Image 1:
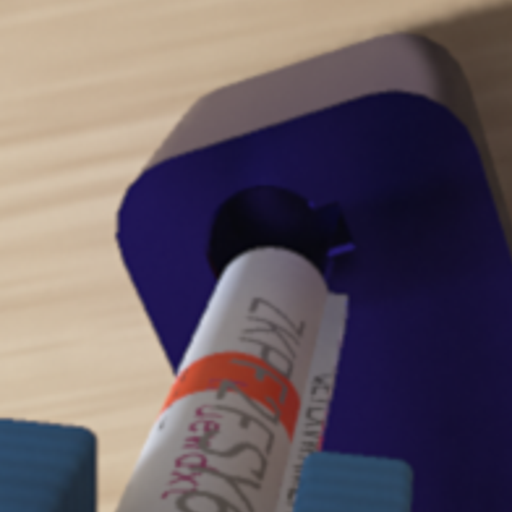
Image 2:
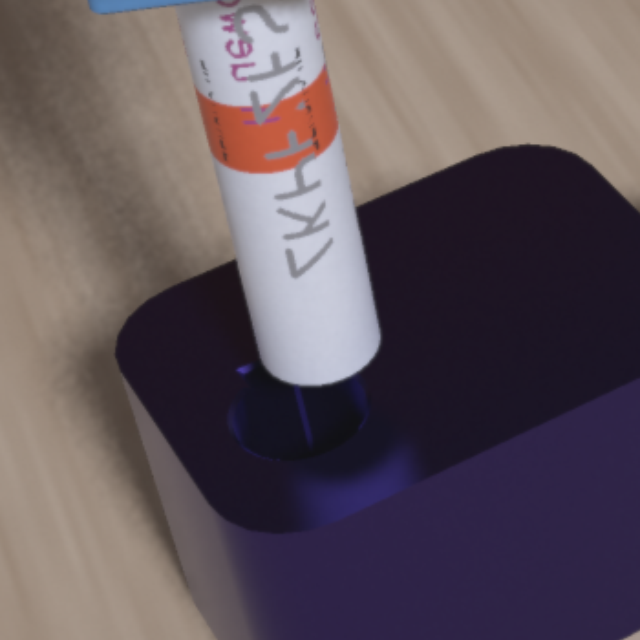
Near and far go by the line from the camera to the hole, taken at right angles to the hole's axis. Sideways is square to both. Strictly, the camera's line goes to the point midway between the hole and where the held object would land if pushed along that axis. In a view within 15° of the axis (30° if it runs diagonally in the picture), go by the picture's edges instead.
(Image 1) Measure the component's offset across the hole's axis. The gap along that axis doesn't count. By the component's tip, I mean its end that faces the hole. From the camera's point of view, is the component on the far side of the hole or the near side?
The far side
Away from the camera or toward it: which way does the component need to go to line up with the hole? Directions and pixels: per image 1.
toward
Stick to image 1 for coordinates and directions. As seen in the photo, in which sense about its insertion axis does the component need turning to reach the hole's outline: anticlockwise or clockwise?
anticlockwise
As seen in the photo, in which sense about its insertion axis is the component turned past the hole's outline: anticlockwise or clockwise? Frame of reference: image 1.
clockwise
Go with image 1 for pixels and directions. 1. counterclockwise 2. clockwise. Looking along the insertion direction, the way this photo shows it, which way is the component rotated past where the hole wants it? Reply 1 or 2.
2
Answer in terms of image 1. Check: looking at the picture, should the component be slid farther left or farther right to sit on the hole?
Farther left
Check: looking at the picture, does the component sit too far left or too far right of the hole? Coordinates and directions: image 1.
Too far right
